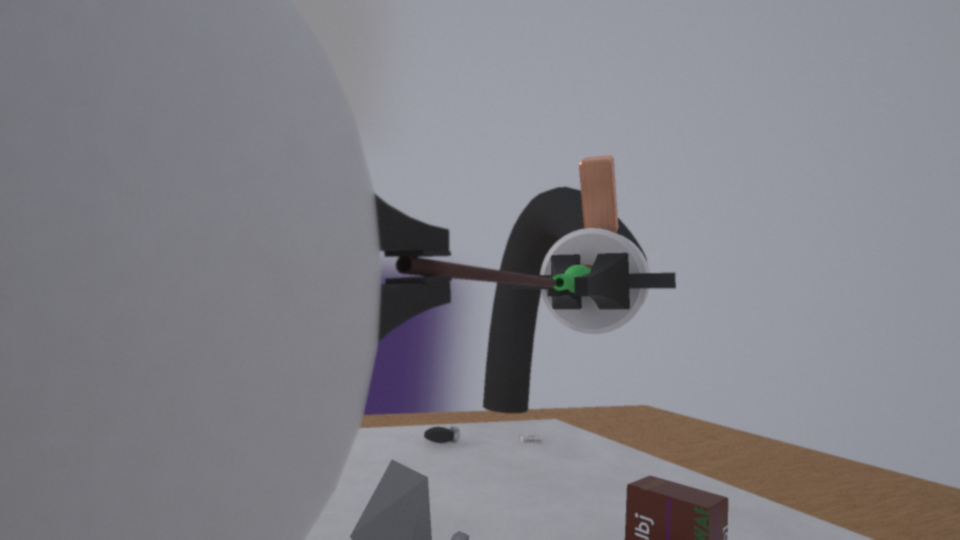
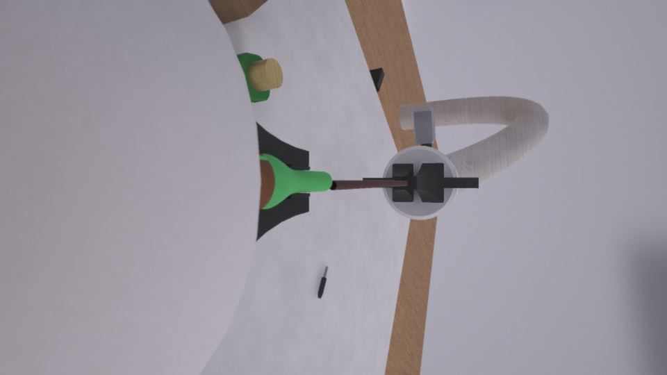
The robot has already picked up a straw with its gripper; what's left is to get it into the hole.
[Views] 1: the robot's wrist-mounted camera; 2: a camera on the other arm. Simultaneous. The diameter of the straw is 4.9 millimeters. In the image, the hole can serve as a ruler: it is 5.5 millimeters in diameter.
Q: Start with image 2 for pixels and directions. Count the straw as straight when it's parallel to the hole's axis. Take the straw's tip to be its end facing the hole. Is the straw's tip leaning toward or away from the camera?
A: It's leaning away from the camera.

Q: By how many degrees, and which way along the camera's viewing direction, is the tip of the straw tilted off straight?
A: 4.0° away from the camera

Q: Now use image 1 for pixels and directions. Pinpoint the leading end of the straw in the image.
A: [551, 282]

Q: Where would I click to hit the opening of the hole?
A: [559, 282]

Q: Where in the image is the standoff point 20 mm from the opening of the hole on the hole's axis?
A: [551, 284]

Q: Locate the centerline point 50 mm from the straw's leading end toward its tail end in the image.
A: [526, 279]

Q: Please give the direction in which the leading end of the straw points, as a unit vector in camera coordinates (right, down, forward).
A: [0.34, 0.07, 0.94]

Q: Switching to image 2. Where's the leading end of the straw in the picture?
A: [332, 185]

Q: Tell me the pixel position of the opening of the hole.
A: [323, 181]

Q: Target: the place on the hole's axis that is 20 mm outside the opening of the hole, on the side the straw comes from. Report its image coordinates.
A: [338, 181]

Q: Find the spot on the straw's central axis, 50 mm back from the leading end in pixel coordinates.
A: [366, 184]

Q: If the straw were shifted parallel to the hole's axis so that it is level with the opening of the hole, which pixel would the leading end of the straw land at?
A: [323, 185]

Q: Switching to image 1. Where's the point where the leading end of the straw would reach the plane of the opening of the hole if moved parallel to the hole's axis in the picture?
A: [556, 282]

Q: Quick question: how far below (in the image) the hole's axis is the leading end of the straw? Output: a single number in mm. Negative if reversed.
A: -0.2
